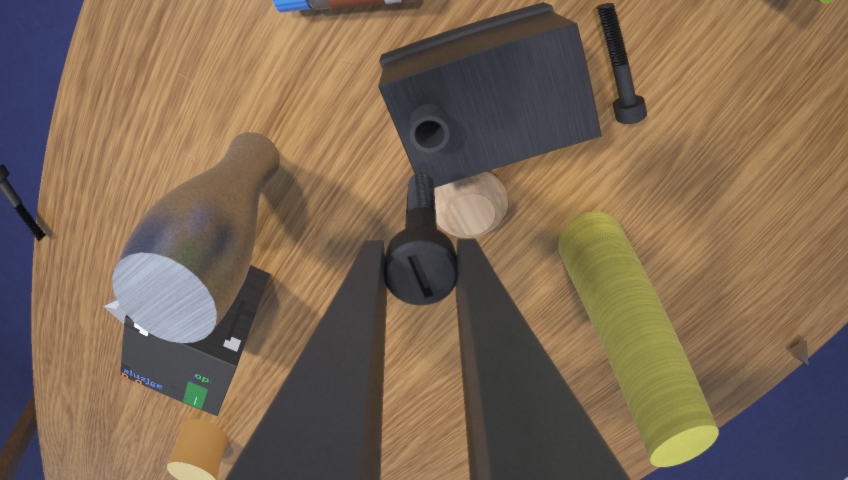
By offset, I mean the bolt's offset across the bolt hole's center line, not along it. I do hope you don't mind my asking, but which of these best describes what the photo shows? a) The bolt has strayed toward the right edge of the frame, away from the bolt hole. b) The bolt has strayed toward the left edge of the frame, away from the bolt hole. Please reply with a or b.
b

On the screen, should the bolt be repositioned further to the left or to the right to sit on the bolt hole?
It should be repositioned further to the right.

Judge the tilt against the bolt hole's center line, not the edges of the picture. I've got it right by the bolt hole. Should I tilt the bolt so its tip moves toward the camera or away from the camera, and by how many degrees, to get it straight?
Tip toward the camera, 7°

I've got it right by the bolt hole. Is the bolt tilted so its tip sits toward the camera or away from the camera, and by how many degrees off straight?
Tip away from the camera, 7°

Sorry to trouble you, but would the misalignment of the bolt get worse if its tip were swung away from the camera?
Yes

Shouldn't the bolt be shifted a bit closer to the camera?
Yes

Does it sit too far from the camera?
Yes.

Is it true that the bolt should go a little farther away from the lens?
No
